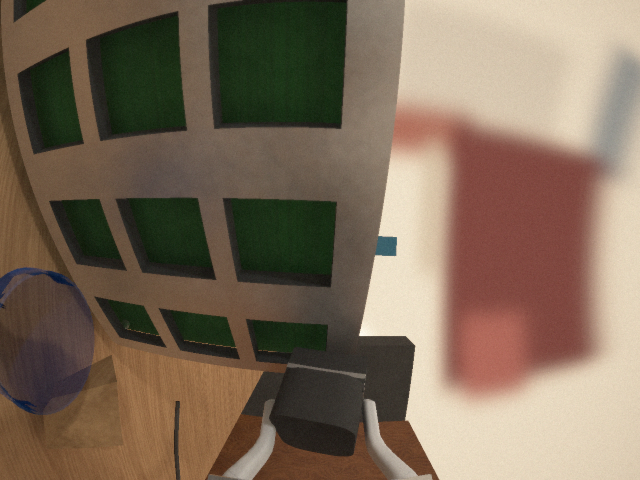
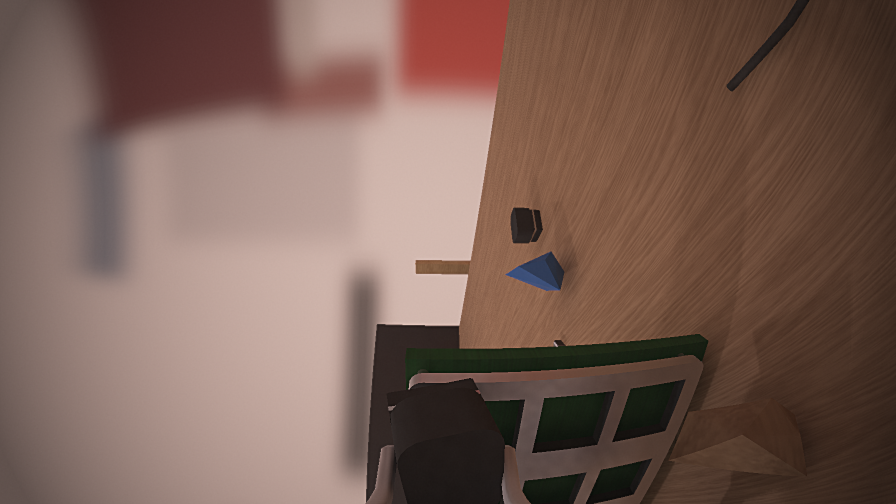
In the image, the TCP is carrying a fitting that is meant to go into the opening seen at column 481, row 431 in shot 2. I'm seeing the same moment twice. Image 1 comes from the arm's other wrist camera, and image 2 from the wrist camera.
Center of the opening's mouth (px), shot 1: (288, 345)
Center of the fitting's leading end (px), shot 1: (332, 369)
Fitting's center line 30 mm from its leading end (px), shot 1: (317, 429)
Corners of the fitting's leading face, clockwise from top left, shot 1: (296, 346), (366, 356), (363, 388), (304, 380)
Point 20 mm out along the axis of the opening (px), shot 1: (282, 385)
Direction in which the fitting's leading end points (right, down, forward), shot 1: [0.23, -0.56, 0.80]
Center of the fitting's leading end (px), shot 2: (433, 415)
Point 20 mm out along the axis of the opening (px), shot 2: (487, 465)
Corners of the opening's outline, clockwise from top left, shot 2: (442, 401), (525, 399), (514, 454), (440, 457)
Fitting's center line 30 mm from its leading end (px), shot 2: (451, 472)
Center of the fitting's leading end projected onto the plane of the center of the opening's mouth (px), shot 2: (433, 409)
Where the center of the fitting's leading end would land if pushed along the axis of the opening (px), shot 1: (332, 362)
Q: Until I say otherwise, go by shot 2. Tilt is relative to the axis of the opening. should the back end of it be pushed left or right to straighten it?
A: left
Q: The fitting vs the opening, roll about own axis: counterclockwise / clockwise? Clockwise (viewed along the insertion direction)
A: Counterclockwise
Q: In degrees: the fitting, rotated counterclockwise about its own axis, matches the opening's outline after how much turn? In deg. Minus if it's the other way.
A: -6
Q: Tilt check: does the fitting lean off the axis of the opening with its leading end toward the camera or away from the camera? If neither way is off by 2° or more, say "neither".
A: neither
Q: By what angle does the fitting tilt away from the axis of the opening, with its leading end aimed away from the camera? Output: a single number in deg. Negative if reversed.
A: -1
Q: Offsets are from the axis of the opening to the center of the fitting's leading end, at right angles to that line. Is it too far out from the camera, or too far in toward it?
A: Too far in toward the camera, 14.7 mm.
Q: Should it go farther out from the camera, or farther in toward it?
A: Farther out from the camera, 14.7 mm.
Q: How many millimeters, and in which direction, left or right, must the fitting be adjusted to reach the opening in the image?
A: 18.3 mm, right
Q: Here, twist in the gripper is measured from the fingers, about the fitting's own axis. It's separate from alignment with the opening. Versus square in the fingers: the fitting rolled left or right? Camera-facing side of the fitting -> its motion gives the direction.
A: Left
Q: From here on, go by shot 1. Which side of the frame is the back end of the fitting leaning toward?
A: Left
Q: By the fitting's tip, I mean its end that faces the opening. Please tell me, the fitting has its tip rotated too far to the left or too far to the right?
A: Too far to the right.
